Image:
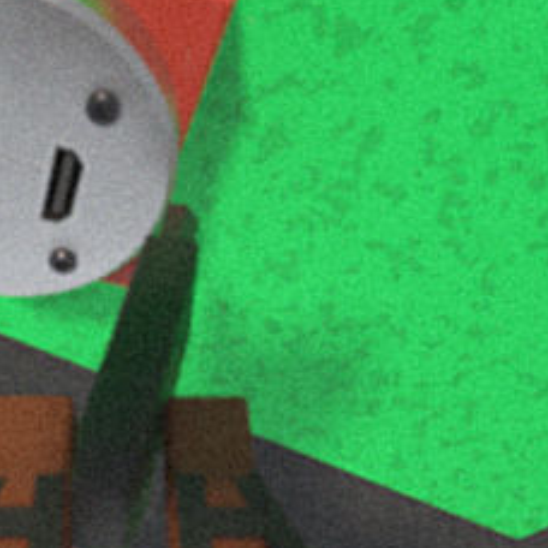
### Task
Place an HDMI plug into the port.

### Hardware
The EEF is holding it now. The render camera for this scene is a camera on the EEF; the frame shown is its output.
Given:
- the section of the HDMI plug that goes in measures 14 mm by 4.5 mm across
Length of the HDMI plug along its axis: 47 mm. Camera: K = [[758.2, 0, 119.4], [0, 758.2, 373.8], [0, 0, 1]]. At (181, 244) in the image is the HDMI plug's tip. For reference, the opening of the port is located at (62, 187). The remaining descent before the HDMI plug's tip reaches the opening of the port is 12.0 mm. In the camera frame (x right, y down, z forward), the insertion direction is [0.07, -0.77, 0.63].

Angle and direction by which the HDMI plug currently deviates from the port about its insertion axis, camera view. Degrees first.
14° counterclockwise
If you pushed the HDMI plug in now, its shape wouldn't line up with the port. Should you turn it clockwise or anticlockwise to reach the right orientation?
Turn it clockwise.
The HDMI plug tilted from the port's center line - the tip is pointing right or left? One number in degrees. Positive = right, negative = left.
10
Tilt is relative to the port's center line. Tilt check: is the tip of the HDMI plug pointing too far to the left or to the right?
right
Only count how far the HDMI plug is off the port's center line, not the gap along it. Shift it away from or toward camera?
Away
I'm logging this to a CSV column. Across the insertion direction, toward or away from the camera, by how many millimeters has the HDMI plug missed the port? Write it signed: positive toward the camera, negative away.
1.9
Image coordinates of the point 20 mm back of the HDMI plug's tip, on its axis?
(152, 343)
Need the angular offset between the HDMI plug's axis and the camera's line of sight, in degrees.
39
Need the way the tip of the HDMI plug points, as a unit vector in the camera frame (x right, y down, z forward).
[0.24, -0.73, 0.65]
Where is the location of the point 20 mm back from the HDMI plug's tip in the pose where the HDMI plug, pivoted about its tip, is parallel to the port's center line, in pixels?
(178, 350)
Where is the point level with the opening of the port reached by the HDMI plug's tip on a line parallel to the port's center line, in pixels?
(183, 191)
